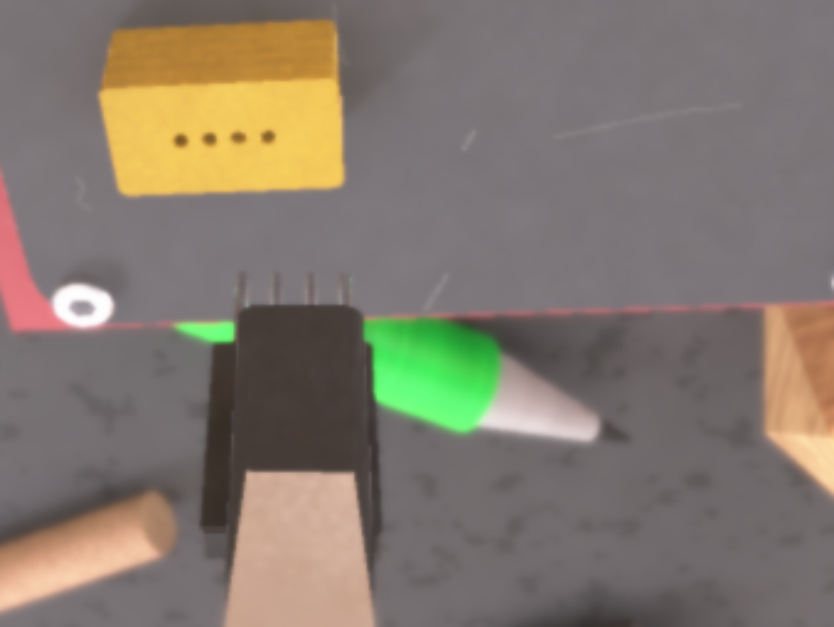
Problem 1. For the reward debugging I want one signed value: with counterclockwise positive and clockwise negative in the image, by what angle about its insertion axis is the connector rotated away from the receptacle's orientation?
-4°
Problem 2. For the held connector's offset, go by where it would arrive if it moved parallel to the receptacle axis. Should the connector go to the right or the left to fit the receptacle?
It should go to the left.
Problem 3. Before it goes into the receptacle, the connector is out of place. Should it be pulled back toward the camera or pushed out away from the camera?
Pushed out
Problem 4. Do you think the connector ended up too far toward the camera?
Yes
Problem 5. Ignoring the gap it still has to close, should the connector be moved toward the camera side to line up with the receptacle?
No
